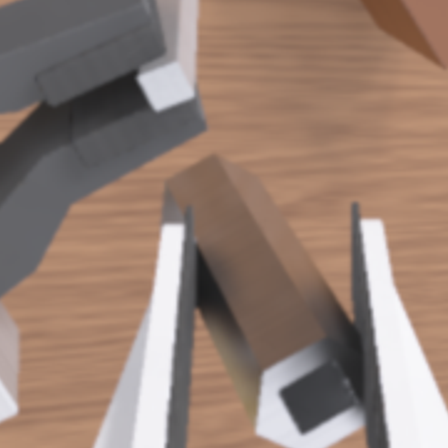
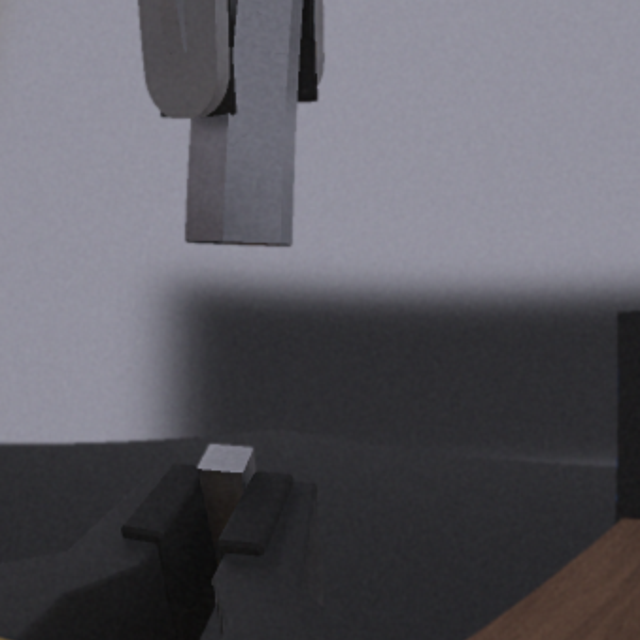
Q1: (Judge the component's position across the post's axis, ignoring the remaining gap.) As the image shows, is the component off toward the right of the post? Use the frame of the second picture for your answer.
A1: Yes
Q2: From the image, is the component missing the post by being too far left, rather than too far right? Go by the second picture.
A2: No
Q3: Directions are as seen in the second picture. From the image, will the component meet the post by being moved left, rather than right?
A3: Yes
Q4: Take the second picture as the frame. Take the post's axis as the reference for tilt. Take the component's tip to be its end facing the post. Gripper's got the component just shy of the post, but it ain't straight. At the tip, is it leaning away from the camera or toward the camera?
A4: Toward
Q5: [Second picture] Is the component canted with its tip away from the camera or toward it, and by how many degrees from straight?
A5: Tip toward the camera, 16°
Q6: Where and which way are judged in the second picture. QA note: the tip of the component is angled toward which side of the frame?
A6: Left
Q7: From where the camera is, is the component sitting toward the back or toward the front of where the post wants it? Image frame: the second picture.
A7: back
